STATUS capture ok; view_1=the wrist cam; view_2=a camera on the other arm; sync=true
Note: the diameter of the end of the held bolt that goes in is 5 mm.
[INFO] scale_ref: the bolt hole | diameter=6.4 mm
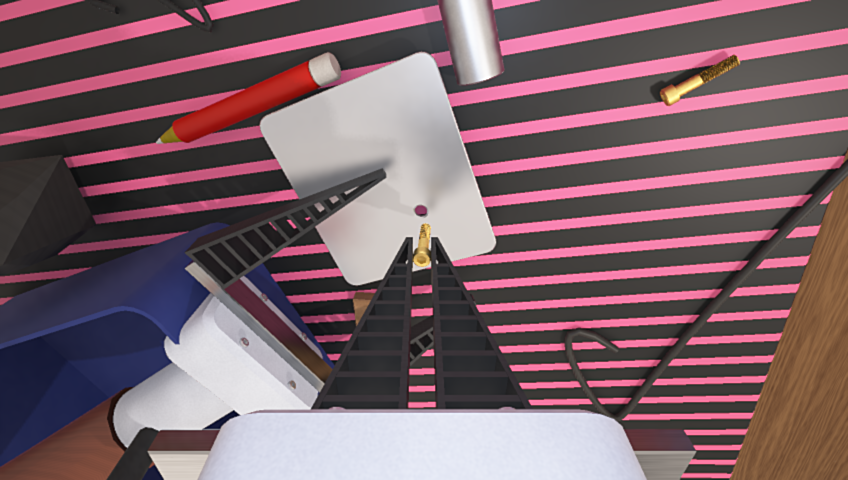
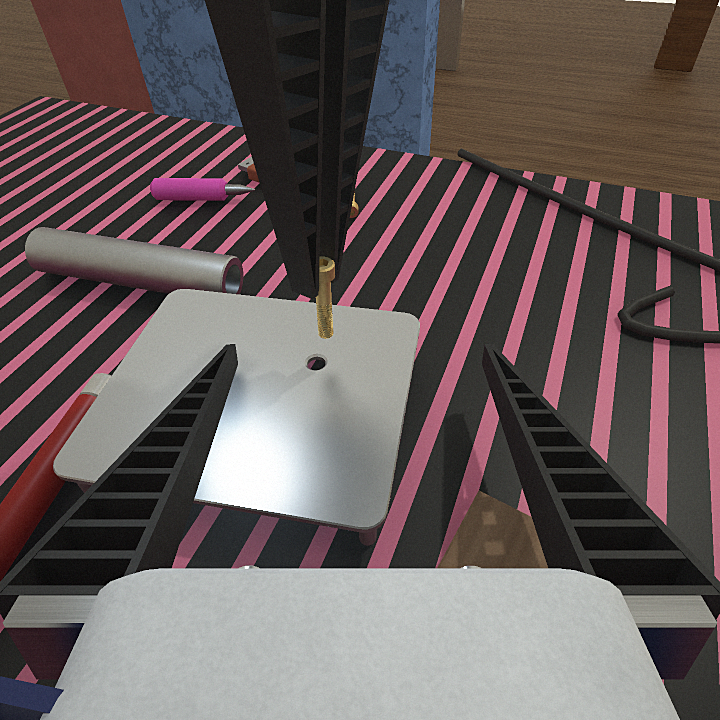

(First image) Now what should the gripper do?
Tilt the held bolt's back end 2° to the left, pivoting on its leading end. Shift the held bolt 4.2 mm to the left and 1.6 mm nearer to the camera. Then push it straight in.
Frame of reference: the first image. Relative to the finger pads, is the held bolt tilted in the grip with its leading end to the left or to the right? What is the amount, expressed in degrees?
4° right
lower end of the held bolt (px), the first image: (425, 227)
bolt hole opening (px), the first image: (420, 211)
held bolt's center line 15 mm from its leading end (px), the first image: (423, 244)
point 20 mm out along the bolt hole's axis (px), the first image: (415, 231)
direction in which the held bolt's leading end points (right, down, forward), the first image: [0.07, -0.53, 0.84]
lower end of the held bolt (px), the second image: (325, 334)
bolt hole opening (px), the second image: (316, 361)
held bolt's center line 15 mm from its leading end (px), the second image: (323, 297)
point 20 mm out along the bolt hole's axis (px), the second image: (310, 318)
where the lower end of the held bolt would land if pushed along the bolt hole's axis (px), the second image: (328, 357)
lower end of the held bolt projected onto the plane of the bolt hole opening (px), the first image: (428, 216)
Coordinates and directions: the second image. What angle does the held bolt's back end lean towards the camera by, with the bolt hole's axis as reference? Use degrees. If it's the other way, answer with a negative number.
-2
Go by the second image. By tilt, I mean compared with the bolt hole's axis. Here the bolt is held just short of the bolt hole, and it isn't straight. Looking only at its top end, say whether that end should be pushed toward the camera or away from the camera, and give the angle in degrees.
Toward the camera, 2°
